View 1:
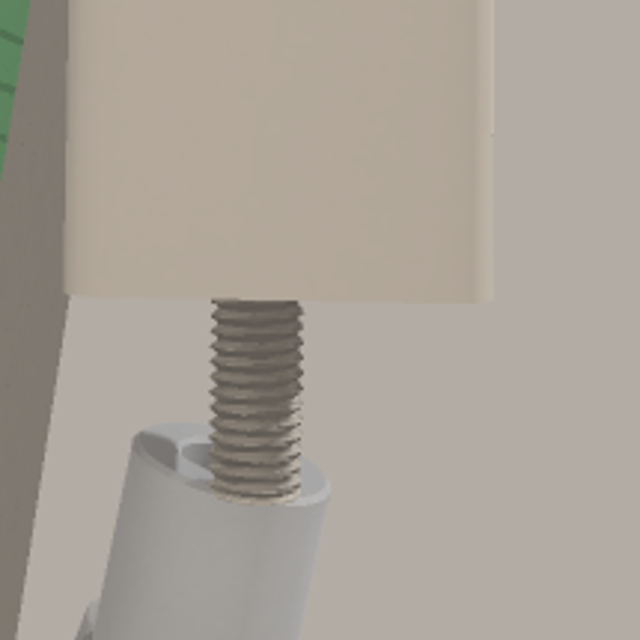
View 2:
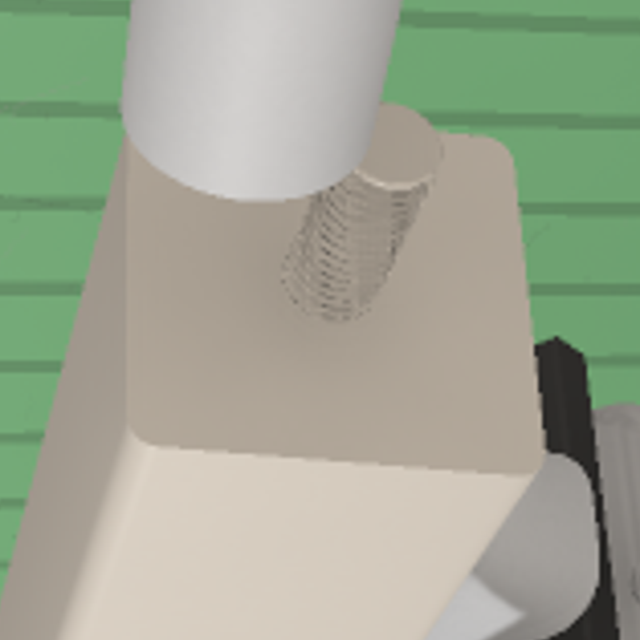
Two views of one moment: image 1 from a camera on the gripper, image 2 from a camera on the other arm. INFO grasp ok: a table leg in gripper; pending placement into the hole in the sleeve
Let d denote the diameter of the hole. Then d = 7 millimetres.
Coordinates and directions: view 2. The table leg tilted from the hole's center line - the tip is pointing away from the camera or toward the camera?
toward
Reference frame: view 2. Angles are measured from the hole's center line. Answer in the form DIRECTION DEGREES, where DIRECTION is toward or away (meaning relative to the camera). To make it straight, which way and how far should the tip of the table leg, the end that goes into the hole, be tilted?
away 9
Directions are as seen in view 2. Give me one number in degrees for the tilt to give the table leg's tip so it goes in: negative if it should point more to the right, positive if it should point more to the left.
+6°
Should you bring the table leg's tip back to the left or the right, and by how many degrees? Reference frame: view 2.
The left, 6°
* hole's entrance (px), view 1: (232, 458)
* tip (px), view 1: (255, 493)
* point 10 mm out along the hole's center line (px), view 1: (262, 315)
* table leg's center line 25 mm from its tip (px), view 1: (260, 95)
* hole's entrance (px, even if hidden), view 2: (246, 118)
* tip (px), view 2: (391, 142)
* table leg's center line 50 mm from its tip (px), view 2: (213, 548)
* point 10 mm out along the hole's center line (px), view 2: (224, 247)
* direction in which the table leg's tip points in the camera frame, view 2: [0.13, -0.51, -0.85]
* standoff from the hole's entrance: 1 mm
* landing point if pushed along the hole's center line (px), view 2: (393, 133)
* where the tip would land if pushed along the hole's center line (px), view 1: (252, 503)
